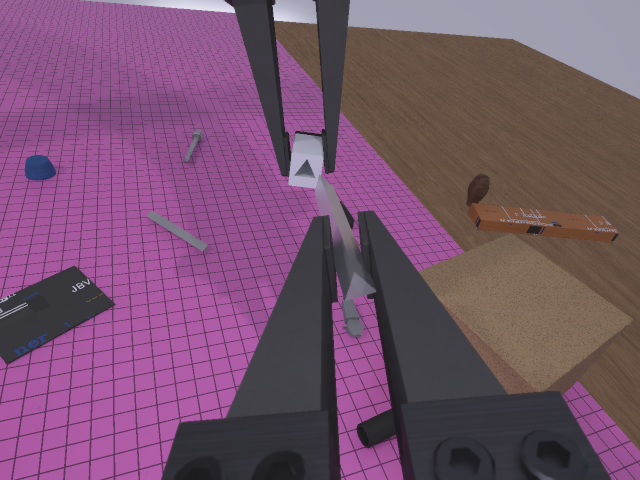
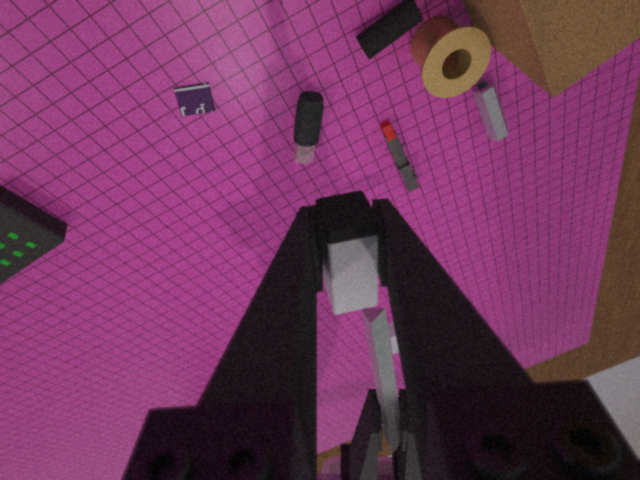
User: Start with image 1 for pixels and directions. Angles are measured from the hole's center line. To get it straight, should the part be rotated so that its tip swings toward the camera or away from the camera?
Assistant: Toward the camera

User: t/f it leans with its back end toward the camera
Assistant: true

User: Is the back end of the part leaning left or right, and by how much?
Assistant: Right, 6°

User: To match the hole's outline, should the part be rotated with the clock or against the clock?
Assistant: with

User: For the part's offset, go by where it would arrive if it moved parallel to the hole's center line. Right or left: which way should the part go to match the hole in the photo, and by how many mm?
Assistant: Left, 6.4 mm

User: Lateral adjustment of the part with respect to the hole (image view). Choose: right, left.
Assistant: Left

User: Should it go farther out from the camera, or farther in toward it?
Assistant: Farther in toward the camera, 0.7 mm.
